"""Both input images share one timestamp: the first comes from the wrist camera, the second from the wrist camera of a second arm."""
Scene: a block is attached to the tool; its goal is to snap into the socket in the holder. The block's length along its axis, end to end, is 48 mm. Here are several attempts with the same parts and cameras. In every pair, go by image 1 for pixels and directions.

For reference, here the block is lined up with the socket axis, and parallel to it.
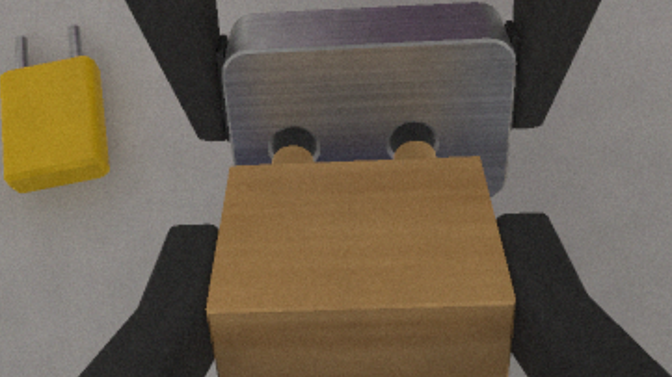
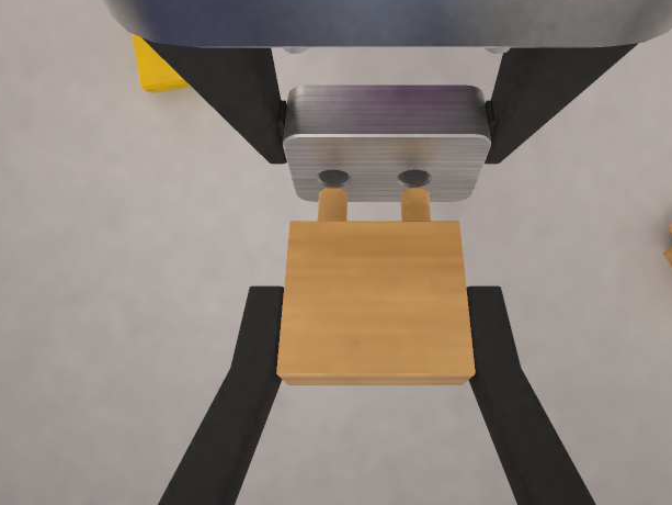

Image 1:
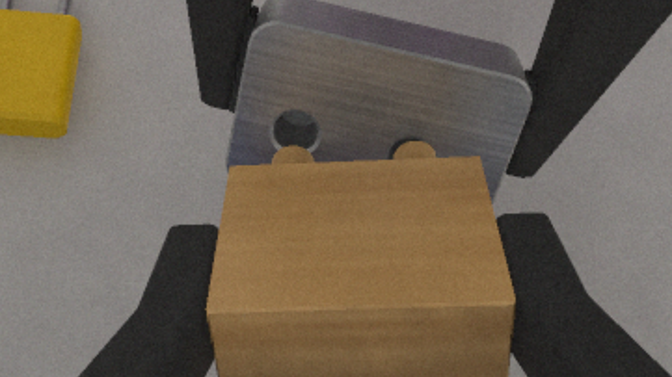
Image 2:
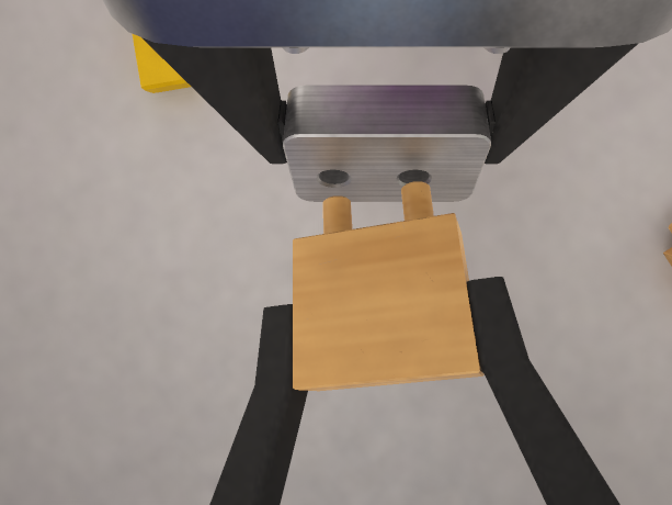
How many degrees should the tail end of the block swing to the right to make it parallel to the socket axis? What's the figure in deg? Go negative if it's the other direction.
-3.1
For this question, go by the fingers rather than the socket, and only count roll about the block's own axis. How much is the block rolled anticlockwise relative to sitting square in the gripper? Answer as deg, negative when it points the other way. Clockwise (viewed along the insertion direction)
0.0
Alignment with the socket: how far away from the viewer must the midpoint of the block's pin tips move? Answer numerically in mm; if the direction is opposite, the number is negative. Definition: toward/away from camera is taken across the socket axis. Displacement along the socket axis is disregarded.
0
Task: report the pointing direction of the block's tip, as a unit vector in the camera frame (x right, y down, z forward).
[0.03, -0.57, 0.82]
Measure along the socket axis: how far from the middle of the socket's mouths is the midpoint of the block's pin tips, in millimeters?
5 mm

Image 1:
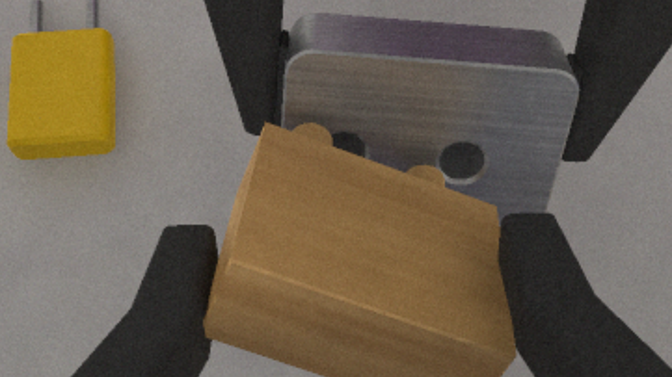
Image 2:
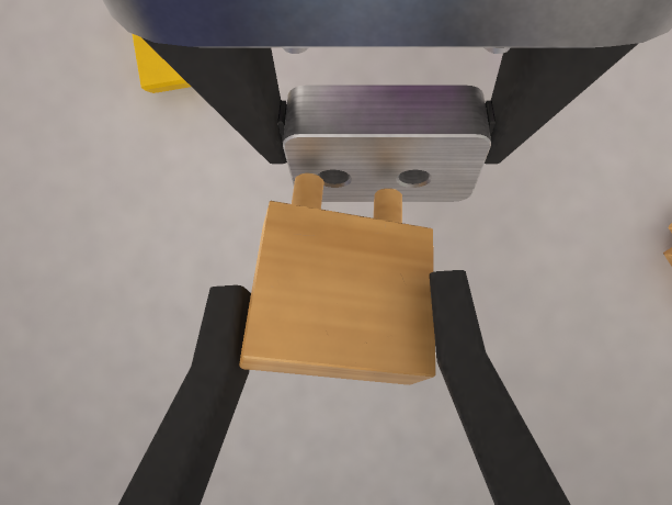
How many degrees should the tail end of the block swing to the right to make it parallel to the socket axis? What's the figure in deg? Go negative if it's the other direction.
+2.8
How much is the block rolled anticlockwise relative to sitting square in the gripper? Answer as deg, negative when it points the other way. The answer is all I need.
-23.9
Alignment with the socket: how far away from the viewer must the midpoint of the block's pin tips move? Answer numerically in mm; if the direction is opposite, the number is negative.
+2
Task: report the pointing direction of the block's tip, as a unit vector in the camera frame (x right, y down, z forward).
[0.10, -0.57, 0.82]
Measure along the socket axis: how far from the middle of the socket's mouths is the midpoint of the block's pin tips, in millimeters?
3 mm
